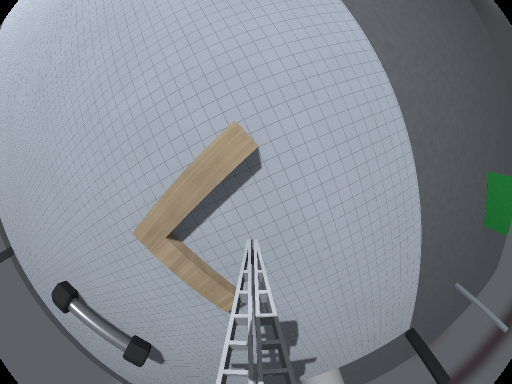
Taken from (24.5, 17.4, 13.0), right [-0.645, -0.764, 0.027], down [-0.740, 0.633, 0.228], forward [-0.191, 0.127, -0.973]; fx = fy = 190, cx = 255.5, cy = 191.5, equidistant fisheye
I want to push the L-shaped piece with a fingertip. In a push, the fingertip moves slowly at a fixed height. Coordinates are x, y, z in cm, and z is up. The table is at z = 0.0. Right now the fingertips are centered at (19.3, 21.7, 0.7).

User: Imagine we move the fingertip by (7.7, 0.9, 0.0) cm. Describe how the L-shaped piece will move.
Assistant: It slides, and turns counterclockwise by about 25° (seen from above).
